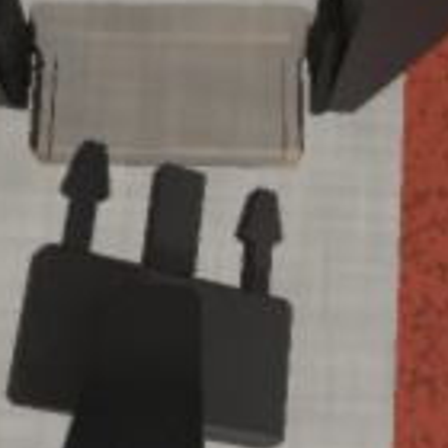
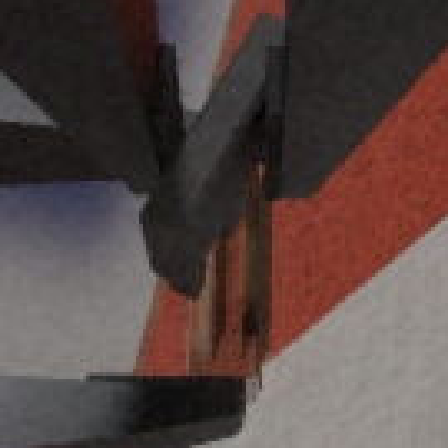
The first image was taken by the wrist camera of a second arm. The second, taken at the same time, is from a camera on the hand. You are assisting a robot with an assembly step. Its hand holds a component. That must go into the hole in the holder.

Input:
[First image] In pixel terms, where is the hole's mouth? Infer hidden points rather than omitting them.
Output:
(167, 158)
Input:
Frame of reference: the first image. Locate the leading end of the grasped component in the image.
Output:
(180, 170)
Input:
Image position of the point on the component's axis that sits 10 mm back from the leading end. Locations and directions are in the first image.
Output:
(172, 232)
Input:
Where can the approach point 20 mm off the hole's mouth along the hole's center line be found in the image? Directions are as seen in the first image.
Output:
(163, 287)
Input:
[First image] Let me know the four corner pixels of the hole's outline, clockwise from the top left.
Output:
(47, 152), (286, 155), (284, 164), (51, 161)
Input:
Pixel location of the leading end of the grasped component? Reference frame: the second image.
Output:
(228, 220)
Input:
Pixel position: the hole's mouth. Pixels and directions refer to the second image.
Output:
(242, 239)
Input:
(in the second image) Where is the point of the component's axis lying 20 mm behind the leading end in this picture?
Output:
(225, 170)
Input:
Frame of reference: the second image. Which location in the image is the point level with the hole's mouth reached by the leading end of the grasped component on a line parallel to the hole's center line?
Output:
(225, 227)
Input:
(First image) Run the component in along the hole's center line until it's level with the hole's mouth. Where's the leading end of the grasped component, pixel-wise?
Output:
(180, 153)
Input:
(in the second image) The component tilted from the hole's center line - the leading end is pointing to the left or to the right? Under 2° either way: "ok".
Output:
Right
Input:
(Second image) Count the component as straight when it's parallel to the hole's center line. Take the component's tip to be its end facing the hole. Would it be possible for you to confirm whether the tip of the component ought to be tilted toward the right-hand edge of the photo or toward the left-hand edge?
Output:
It ought to be tilted toward the left-hand edge.
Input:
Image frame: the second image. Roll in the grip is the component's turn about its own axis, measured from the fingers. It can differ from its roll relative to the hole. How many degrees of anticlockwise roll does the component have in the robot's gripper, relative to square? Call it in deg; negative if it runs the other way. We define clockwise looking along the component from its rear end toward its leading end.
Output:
-25
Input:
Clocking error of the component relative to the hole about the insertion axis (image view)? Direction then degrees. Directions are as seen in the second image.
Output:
CW 25 deg
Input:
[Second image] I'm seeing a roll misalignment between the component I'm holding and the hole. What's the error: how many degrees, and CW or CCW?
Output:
25° CW
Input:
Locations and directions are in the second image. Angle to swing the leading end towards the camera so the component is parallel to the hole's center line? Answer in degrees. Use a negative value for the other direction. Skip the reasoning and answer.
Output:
7
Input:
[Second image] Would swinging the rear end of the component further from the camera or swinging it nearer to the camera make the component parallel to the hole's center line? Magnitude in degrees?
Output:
7° further
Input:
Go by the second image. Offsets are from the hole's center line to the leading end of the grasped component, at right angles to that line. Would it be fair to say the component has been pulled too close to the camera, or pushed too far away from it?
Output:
pushed
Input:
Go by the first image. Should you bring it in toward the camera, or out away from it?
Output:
Out away from it
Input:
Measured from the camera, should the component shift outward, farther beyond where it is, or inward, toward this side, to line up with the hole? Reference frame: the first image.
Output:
Outward
